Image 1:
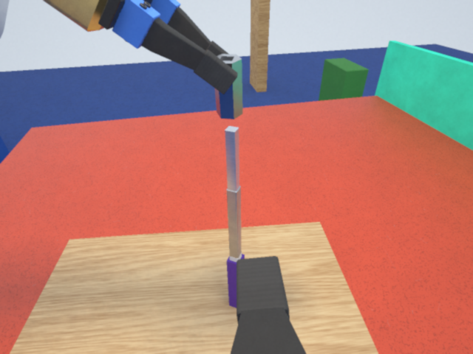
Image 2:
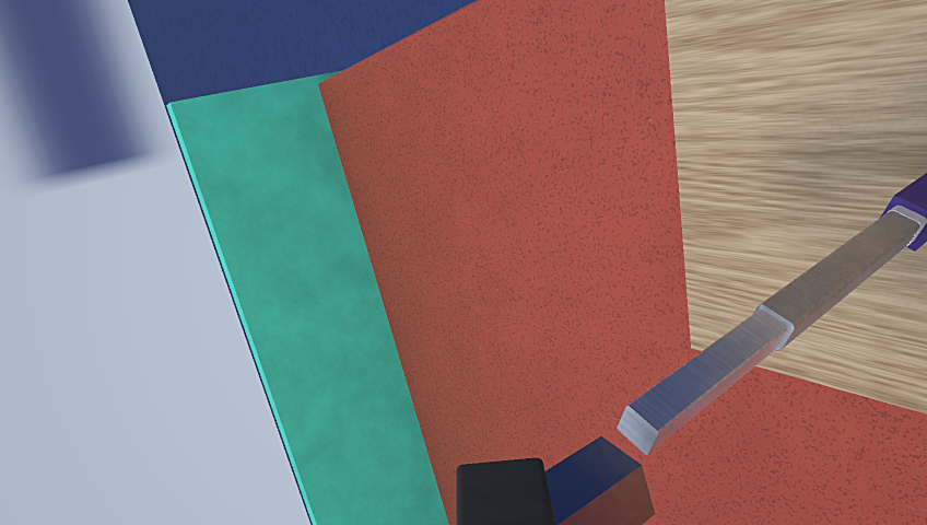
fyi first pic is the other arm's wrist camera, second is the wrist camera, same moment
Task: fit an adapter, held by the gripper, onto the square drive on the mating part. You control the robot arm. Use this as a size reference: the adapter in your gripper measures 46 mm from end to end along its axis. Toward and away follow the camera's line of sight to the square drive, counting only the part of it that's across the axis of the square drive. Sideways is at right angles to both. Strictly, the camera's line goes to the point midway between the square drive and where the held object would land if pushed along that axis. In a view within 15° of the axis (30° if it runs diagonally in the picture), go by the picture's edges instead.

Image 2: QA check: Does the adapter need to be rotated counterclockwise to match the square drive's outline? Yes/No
No
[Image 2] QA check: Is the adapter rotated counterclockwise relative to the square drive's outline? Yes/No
Yes
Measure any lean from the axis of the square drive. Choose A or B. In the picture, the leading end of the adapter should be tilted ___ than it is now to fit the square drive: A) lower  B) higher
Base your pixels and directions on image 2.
B
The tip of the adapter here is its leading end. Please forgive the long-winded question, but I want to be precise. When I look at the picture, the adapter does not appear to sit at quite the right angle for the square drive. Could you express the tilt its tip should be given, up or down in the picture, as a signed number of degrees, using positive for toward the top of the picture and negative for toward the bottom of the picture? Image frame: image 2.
+3°
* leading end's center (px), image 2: (614, 481)
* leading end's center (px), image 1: (229, 113)
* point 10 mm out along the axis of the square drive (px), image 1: (231, 118)
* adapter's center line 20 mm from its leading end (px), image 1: (228, 91)
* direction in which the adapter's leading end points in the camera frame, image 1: [0.03, 0.75, 0.66]
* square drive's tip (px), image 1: (231, 128)
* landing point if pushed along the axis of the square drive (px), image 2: (643, 458)
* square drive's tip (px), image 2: (637, 430)
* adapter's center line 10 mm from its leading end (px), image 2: (586, 501)
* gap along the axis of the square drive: 11.0 mm
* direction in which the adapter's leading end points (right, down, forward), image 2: [0.78, -0.23, 0.59]
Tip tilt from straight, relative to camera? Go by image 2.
5° away from the camera.
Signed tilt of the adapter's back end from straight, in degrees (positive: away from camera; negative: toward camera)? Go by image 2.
-5°
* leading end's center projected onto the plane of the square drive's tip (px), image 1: (230, 125)
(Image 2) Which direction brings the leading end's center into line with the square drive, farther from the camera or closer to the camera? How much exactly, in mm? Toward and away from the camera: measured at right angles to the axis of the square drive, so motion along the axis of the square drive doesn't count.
4.9 mm closer
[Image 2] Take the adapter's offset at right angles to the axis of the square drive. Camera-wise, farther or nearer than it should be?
Farther
